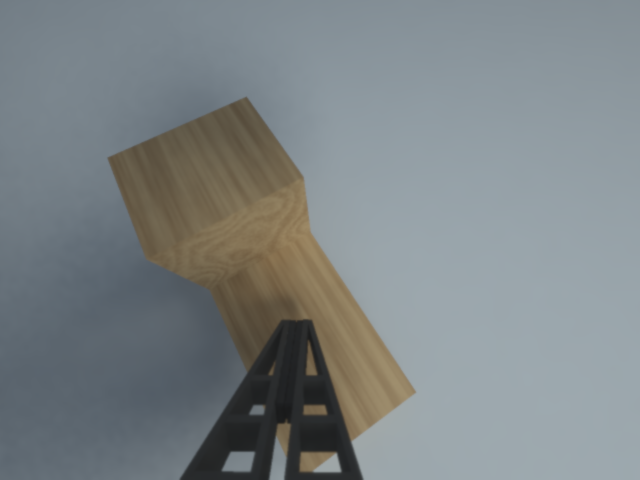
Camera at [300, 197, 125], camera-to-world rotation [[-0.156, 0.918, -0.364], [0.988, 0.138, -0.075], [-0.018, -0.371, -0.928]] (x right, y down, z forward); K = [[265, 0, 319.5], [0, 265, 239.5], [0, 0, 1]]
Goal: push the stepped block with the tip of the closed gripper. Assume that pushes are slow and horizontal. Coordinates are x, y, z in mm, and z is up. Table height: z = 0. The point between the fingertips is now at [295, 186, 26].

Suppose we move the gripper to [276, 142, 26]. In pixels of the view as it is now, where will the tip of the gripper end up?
[199, 258]

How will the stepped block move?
It slides, and turns clockwise by about 15° (seen from above).
